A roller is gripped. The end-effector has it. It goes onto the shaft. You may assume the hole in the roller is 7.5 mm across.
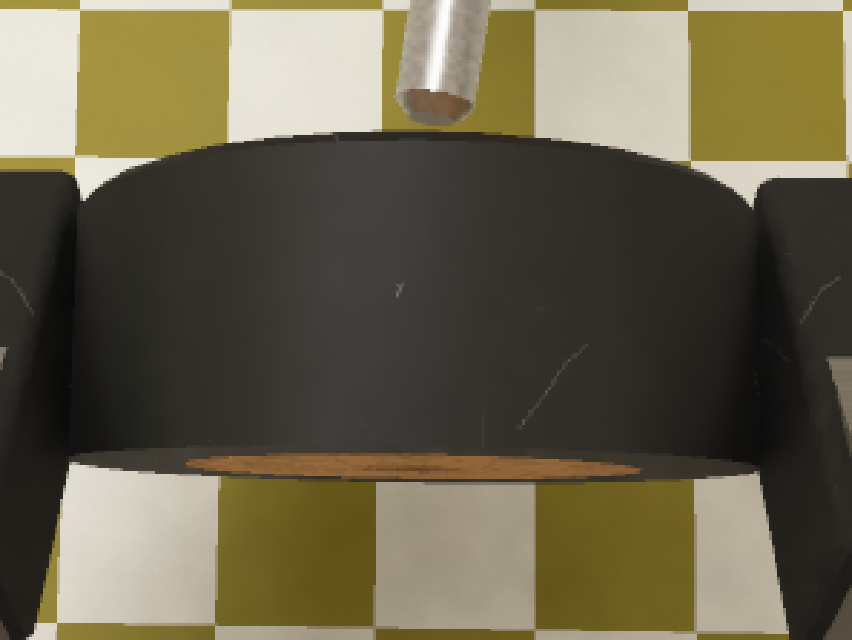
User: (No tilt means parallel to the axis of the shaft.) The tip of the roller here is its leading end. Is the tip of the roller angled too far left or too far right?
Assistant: Too far left
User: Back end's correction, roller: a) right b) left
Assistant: b
